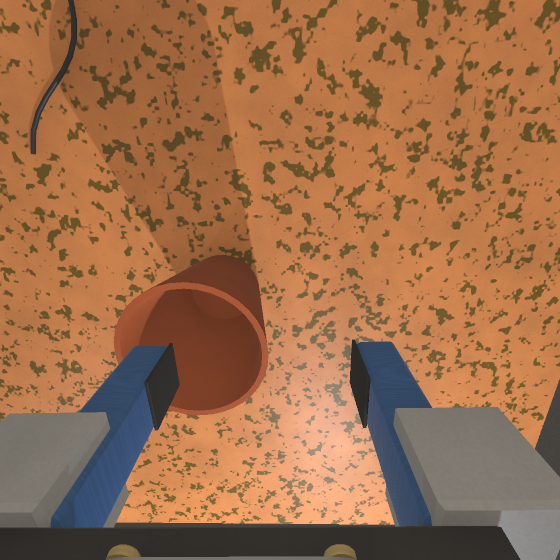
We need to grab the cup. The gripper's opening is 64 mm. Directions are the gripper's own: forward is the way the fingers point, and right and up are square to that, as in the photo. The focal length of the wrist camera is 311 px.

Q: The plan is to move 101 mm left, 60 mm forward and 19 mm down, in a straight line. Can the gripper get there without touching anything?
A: Yes.

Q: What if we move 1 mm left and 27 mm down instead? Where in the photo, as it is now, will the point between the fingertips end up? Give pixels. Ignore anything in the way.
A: (263, 420)

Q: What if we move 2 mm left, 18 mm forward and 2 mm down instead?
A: (261, 342)

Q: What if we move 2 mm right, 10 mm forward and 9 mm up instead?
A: (269, 327)

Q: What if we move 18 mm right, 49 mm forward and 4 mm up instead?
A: (304, 298)

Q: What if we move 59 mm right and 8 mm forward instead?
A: (416, 347)

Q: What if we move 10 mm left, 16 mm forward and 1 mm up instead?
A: (241, 338)

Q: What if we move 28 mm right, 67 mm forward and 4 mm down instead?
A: (321, 299)

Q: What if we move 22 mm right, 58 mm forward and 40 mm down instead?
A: (310, 361)
